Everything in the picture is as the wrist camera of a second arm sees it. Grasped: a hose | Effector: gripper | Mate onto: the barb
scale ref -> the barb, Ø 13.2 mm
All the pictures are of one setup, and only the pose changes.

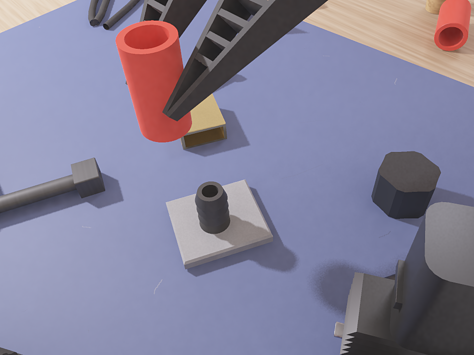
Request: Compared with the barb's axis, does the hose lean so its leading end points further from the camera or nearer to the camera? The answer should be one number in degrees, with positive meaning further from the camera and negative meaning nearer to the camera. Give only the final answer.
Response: 1

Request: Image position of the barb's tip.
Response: (210, 191)

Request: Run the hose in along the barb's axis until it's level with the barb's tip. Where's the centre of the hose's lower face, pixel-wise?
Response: (178, 176)

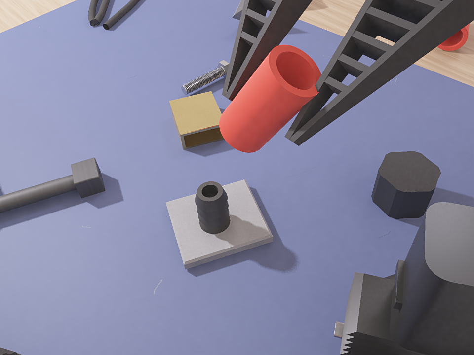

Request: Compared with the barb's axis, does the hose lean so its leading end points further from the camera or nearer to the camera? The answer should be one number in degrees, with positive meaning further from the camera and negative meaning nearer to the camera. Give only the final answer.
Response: 18

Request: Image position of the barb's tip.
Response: (210, 191)

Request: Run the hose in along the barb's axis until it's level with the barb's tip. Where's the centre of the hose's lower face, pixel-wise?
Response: (245, 176)

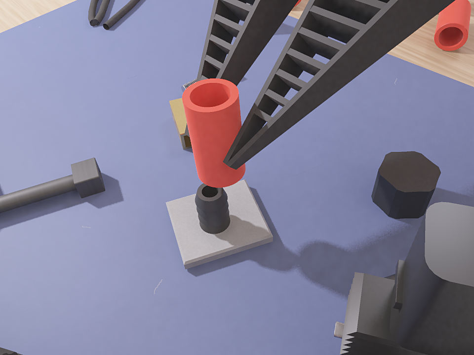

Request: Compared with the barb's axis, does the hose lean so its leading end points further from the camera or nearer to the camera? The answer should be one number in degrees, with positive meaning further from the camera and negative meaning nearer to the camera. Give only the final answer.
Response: -2

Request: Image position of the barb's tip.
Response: (210, 191)

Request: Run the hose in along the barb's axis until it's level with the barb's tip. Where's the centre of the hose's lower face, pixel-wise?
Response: (223, 183)

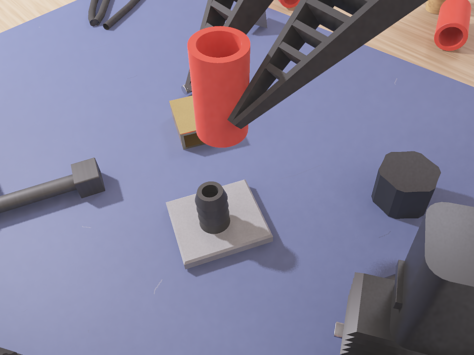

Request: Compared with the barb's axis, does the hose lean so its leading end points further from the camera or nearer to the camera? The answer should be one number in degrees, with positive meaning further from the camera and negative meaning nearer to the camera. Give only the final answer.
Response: 4

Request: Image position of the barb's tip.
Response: (210, 191)

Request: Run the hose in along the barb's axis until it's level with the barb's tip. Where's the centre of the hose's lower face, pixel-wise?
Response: (227, 177)

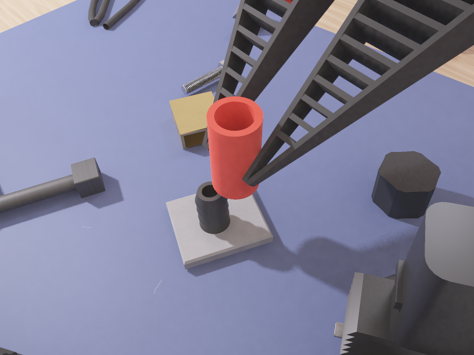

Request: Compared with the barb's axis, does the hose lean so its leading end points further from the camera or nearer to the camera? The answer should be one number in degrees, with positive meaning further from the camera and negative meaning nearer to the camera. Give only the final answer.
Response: 5

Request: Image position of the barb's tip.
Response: (210, 191)

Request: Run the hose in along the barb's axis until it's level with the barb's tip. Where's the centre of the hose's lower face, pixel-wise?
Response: (236, 184)

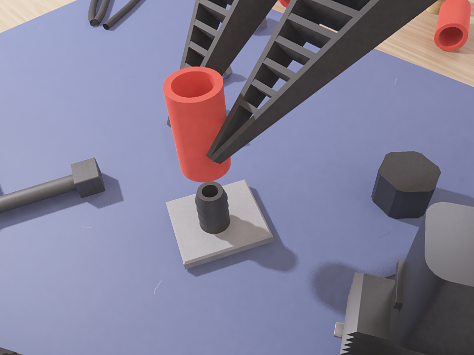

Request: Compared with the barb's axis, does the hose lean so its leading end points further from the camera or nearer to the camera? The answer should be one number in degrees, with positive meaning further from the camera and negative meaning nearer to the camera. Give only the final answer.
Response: 0

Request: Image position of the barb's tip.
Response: (210, 191)

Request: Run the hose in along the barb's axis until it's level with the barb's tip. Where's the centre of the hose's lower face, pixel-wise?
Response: (210, 191)

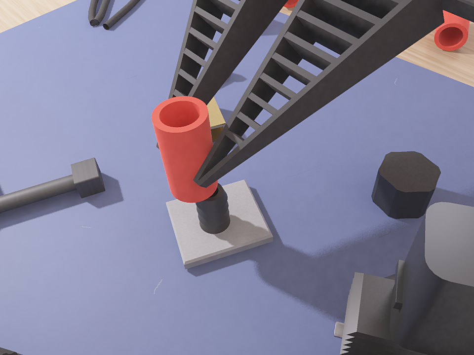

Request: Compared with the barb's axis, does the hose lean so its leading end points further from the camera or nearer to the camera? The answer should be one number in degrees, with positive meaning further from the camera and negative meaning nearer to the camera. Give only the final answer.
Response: 0

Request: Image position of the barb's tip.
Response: (210, 191)

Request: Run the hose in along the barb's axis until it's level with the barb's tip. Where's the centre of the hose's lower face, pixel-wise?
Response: (195, 190)

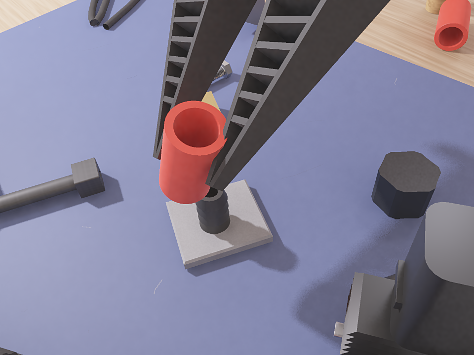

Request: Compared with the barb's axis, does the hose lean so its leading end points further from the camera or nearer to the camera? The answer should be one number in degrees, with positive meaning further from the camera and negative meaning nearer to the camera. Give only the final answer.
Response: 18

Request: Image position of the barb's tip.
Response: (210, 191)

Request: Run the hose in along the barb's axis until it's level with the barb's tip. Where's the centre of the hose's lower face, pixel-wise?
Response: (190, 204)
